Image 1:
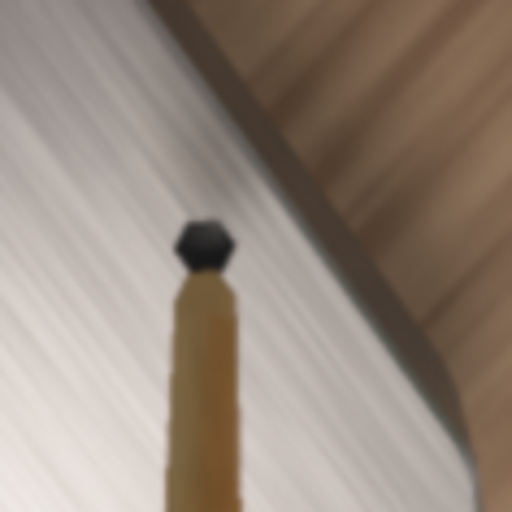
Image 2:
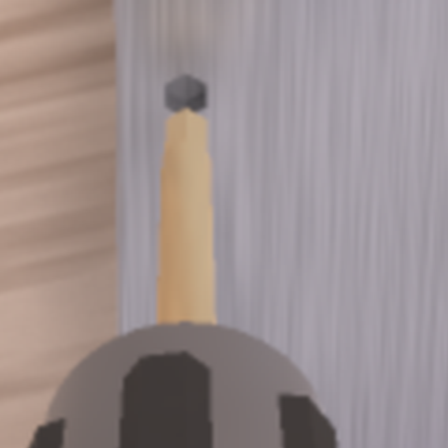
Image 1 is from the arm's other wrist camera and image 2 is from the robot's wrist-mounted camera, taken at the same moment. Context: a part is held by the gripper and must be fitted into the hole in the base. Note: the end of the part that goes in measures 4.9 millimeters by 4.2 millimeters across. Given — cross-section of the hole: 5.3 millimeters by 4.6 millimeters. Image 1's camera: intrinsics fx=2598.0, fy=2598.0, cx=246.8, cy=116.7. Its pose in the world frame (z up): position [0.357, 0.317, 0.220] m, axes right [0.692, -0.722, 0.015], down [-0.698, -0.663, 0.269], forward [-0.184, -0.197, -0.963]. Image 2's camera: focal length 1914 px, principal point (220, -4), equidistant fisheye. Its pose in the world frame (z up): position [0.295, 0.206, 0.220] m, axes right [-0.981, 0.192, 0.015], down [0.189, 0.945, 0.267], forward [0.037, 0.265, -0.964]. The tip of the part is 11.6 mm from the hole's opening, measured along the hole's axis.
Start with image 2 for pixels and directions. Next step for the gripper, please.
It's lined up and straight, so push it straight in.
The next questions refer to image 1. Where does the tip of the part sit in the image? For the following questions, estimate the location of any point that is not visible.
(205, 296)
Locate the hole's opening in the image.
(204, 247)
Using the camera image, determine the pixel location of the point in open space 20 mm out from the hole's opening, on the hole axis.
(204, 333)
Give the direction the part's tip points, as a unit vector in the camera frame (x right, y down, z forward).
[-0.01, -0.27, 0.96]
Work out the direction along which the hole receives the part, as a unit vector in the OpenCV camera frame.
[-0.02, -0.27, 0.96]
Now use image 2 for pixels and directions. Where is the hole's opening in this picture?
(186, 95)
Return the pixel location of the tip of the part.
(186, 129)
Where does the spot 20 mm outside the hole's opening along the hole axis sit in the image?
(185, 158)
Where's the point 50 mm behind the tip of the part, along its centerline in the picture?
(186, 338)
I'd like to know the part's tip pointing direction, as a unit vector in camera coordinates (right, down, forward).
[-0.02, -0.27, 0.96]
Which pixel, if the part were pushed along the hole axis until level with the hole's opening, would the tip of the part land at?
(186, 94)
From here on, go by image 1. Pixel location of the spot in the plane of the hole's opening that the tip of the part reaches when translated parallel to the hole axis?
(205, 249)
